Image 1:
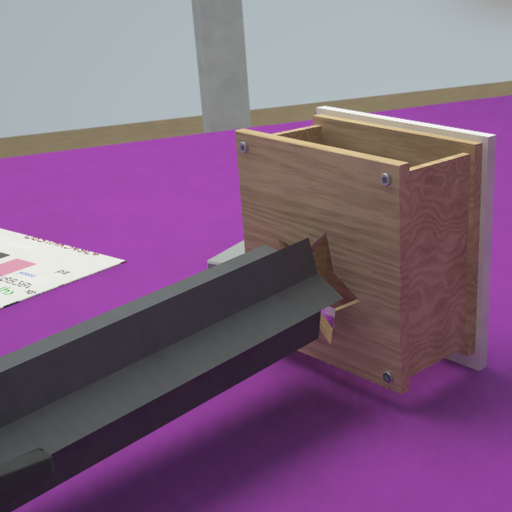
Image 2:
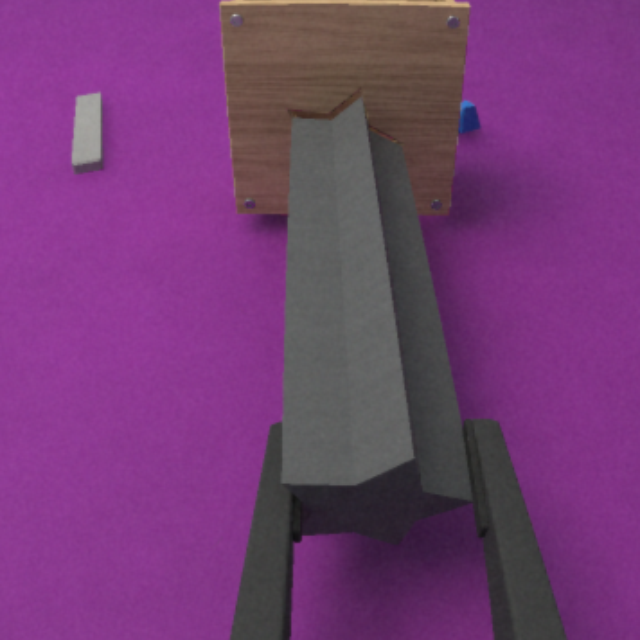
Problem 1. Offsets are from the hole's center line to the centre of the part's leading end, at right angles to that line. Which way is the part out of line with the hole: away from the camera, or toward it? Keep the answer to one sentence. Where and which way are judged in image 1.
It is out of line toward the camera.
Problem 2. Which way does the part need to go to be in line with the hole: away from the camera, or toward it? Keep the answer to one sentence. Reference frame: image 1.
It needs to go away from the camera.
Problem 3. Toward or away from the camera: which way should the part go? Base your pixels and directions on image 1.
Away from the camera
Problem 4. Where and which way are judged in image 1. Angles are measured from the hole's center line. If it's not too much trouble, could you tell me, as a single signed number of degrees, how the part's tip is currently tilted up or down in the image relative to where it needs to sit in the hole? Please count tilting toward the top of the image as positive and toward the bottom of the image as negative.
+4°
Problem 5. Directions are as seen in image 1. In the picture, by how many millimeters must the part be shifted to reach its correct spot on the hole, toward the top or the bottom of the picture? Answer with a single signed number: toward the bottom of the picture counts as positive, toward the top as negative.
+1.8 mm
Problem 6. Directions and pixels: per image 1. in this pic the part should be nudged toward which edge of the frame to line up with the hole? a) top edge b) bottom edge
b
